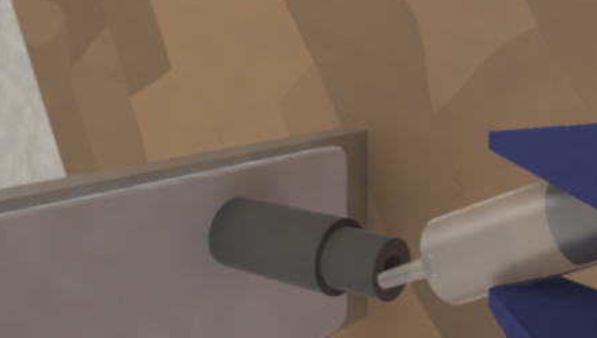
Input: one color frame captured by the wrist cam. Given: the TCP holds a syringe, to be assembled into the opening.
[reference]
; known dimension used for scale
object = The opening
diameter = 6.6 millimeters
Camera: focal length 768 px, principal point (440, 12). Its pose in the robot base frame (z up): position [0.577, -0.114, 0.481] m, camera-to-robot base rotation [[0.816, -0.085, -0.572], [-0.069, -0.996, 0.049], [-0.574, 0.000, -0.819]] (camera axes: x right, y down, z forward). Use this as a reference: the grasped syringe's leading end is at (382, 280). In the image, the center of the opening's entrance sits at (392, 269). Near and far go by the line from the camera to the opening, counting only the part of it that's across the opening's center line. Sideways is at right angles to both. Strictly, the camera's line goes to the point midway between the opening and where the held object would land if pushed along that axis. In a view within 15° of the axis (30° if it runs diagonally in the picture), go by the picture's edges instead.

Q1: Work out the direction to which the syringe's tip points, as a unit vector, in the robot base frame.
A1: [-0.94, -0.33, 0.04]
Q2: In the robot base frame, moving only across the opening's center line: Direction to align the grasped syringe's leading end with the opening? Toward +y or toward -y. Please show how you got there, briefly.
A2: Move toward the bottom of the picture ≈ -2.7 mm, along [-0.08, -0.91, 0.40]
Move further from the camera ≈ 11.9 mm, along [-0.03, -0.40, -0.92]
y: -2.7 × -0.91 + 11.9 × -0.4 = -2.3 mm
So: -y
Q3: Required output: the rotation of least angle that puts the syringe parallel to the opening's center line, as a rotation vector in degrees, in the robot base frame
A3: [0, -2, -24]
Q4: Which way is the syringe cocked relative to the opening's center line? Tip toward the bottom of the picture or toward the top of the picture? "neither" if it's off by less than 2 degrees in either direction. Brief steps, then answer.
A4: Tip at (382, 280)
30 mm back along its center line: (501, 243)
If it were straight, that would be at (511, 314)
The difference has a component of 66.3 px toward the top of the picture
At about 5.74 px/mm, that's 66.3 / 5.74 = 11.6 mm
Its tail end leans asin(11.6 / 30) = 23° that way, so its tip points toward the bottom of the picture
So: Down
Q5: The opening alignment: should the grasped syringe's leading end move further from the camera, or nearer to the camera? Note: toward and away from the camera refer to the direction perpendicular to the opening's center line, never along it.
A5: Further
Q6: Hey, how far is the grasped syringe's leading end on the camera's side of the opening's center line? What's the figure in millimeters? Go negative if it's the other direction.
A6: +11.9
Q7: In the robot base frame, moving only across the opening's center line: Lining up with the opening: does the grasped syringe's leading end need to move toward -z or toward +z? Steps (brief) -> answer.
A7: Move toward the bottom of the picture ≈ -2.7 mm, along [-0.08, -0.91, 0.40]
Move further from the camera ≈ 11.9 mm, along [-0.03, -0.40, -0.92]
z: -2.7 × 0.4 + 11.9 × -0.92 = -12.0 mm
So: -z
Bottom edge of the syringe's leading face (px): (383, 288)
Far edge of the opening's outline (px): (400, 271)
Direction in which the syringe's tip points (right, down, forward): [-0.77, 0.40, 0.50]
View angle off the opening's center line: 54 degrees
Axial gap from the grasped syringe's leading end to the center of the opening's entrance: 7.1 mm
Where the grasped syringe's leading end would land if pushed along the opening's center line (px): (356, 274)
